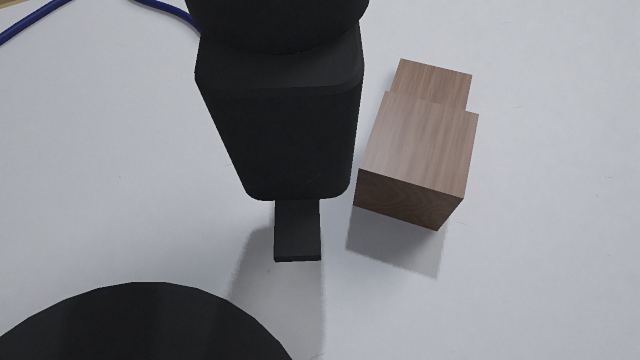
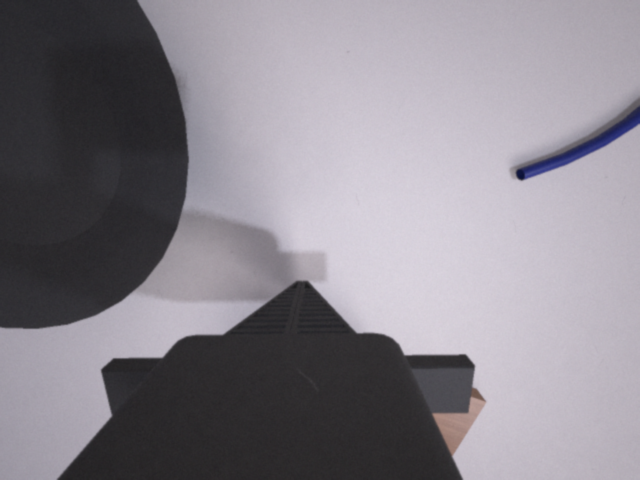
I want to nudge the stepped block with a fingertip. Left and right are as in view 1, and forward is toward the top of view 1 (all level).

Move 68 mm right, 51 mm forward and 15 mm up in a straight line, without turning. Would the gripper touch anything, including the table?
Yes
